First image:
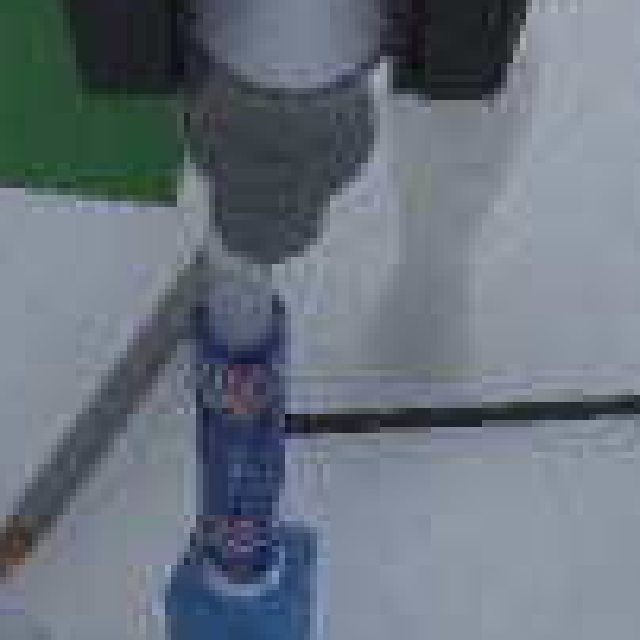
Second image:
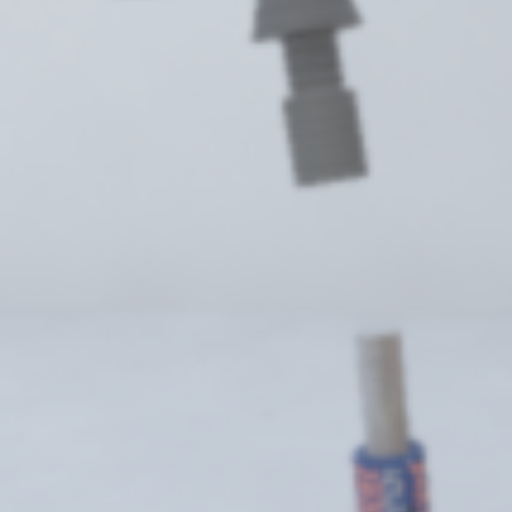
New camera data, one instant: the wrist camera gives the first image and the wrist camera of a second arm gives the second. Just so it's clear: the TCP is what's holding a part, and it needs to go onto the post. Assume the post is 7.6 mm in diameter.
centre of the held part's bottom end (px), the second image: (332, 181)
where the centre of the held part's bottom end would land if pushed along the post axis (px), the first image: (265, 310)
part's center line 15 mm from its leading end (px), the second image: (317, 92)
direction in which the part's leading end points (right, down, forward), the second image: [0.16, 0.99, 0.00]
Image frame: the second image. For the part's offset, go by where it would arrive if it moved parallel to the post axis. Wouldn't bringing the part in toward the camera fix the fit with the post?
Yes
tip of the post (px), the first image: (239, 243)
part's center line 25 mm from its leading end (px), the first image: (277, 118)
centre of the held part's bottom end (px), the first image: (267, 208)
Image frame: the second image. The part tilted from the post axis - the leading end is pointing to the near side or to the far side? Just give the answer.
near side
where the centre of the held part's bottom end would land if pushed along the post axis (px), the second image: (345, 319)
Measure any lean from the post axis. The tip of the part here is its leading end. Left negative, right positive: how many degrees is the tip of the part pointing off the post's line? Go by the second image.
4°
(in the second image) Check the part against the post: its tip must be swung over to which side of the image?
Left
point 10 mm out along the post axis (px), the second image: (371, 270)
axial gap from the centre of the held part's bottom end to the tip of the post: 0.0237 m
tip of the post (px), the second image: (376, 329)
